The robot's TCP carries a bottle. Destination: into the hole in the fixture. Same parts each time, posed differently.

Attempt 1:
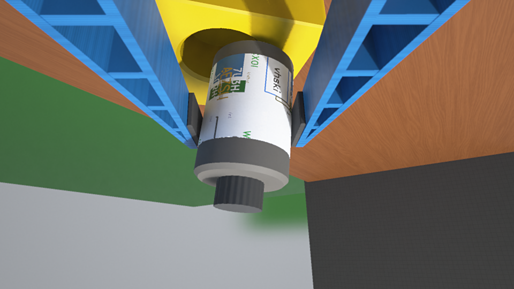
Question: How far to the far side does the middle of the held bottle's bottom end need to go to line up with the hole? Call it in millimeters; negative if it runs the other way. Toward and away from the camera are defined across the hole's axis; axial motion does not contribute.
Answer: -0.5
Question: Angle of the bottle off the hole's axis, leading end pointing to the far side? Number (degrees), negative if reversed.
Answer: 2
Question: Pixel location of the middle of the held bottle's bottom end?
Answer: (253, 66)

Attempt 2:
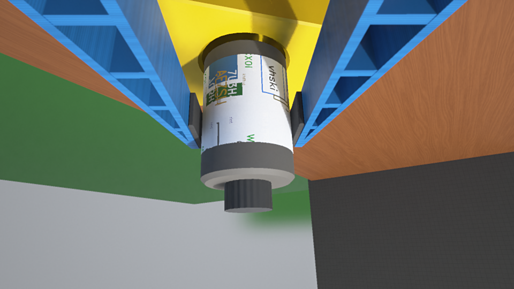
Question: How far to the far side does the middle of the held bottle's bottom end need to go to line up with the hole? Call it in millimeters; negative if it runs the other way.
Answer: 0.4
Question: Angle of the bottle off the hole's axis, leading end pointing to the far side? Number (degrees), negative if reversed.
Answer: 0
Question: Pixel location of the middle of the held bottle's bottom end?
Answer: (245, 64)
